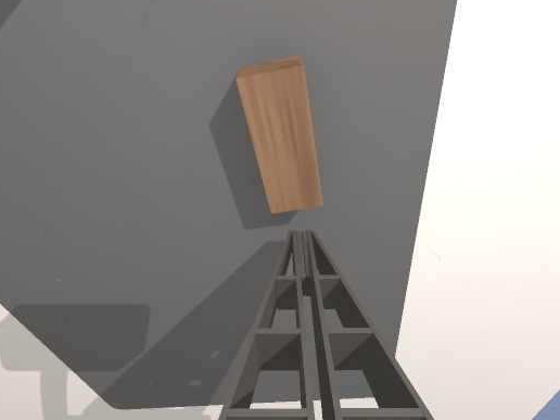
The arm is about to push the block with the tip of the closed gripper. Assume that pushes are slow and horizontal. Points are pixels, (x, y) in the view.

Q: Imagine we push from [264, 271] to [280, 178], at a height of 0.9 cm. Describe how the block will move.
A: It slides along with almost no turn.
